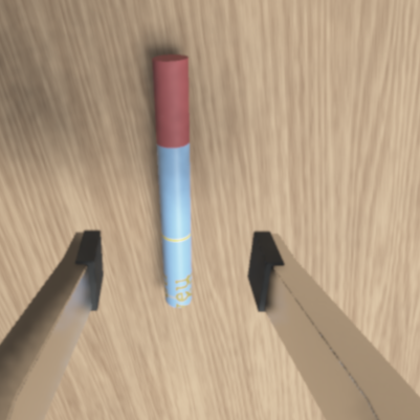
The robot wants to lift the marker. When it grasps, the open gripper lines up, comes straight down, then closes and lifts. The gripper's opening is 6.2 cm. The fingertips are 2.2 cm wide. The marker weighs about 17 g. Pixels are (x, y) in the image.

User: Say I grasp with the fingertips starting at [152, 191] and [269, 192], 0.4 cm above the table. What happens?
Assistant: It's held firmly, and lifts cleanly.
